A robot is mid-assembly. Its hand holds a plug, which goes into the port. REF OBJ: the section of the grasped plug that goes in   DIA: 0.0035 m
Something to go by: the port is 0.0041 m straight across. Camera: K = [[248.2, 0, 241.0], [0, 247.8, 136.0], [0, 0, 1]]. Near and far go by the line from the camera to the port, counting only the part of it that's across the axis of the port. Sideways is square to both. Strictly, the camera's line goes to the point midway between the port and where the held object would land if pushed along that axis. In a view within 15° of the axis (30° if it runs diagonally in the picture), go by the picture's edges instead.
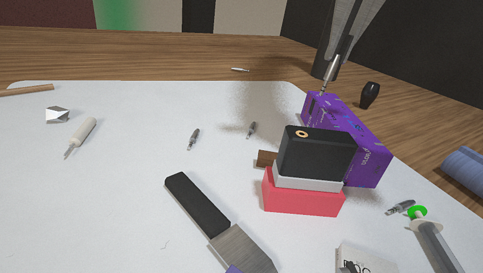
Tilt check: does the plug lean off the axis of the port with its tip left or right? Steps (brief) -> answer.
Tip at x=320, y=95
30 mm back along its center line: x=335, y=61
If it were straight, that would be at x=332, y=61
The difference has a component of 2.9 px right
At about 1.28 px/mm, that's 2.9 / 1.28 = 2.3 mm
Its back end leans asin(2.3 / 30) = 4° that way, so its tip points left
Answer: left

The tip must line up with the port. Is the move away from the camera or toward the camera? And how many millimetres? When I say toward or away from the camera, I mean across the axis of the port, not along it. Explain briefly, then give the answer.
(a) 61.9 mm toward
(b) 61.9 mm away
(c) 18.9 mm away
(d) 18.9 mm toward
Tip at x=320, y=95, port at x=301, y=133
Gap along the axis ≈ 8.6 mm
Pushed straight in, it lands at x=317, y=104
Its miss has a component of 32.2 px away from the camera
Scale that way ≈ 0.52 px/mm
Offset = 32.2 / 0.52 = 61.9 mm
Answer: a

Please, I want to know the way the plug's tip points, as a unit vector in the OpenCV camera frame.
[-0.25, 0.86, 0.45]

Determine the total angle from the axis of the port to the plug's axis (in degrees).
8
